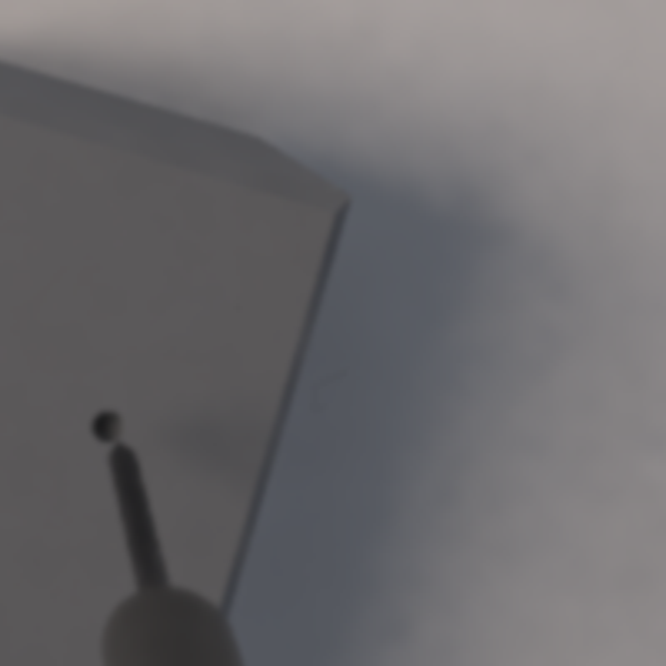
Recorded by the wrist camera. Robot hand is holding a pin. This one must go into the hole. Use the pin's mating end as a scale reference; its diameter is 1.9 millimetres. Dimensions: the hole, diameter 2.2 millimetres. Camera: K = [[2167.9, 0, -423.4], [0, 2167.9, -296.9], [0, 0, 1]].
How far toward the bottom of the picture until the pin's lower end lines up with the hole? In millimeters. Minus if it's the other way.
-0.1

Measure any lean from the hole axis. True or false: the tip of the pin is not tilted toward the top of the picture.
False

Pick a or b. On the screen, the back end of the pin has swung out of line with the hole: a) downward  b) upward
a
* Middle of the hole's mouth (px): x=107, y=426
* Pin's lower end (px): x=118, y=443
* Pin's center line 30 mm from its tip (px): x=170, y=656
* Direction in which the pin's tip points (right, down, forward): [0.16, -0.03, 0.99]
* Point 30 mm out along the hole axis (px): x=245, y=614
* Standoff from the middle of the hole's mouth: 3.0 mm
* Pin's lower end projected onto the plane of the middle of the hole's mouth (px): x=107, y=428
